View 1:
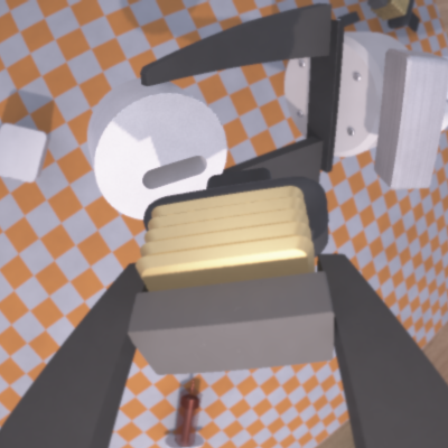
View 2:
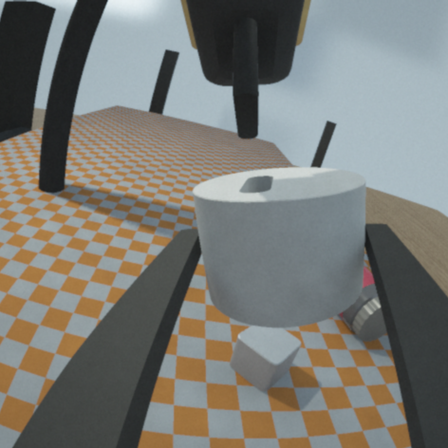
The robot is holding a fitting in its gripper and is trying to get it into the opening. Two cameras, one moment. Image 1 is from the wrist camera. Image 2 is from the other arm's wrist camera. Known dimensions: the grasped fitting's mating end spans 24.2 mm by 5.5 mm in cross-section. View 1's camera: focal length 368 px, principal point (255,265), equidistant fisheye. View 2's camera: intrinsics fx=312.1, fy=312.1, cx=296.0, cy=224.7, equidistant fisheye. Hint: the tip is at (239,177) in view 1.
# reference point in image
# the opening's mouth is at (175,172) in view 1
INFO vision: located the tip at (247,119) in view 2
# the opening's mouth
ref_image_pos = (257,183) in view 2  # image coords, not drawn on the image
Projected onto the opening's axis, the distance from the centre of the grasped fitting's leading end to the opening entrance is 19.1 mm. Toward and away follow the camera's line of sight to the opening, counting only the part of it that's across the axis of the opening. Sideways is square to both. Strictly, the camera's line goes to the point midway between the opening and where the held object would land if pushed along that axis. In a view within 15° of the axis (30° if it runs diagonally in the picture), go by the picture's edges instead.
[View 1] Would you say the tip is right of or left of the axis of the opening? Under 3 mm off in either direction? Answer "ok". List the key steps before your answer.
Tip at (239,177), opening at (175,172)
Gap along the axis ≈ 19.1 mm
Pushed straight in, it lands at (219,158)
Its miss has a component of 42.7 px right
Scale that way ≈ 2.47 px/mm
Offset = 42.7 / 2.47 = 17.3 mm
Final answer: Right
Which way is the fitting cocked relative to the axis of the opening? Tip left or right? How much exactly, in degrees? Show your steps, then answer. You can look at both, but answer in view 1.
Tip at (239,177)
50 mm back along its center line: (235,274)
If it were straight, that would be at (316,254)
The difference has a component of 74.1 px left
At about 3.69 px/mm, that's 74.1 / 3.69 = 20.1 mm
Its tail end leans asin(20.1 / 50) = 24° that way, so its tip points right
Final answer: Right, 24 degrees
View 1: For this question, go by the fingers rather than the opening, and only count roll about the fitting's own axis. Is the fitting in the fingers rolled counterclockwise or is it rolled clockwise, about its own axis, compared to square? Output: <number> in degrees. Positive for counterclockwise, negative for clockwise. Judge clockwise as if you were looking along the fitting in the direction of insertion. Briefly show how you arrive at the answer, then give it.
Across its tip, its midline runs from (209,181) to (269,172)
Square in the fingers, that would run from (209,178) to (269,175)
So it's rolled about 7° counterclockwise
Final answer: 7
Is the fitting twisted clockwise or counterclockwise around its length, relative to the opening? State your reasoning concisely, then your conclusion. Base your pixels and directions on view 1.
Across its tip, its midline runs from (209,181) to (269,172)
Matched to the opening, that would run from (209,178) to (269,175)
So it's rolled about 7° counterclockwise
Final answer: Counterclockwise
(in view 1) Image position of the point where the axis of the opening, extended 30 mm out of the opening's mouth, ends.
(201,208)
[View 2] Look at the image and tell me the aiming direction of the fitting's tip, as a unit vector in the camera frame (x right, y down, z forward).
[0.08, 0.99, -0.14]
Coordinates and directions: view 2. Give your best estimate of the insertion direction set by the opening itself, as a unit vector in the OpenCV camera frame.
[0.05, 0.95, 0.32]
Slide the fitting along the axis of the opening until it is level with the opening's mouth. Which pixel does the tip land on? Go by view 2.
(252,198)
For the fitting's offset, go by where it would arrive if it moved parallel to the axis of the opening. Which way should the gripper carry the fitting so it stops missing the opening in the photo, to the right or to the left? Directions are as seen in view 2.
It should carry it to the right.
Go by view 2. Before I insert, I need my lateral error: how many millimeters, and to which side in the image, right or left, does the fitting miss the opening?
1.7 mm, left
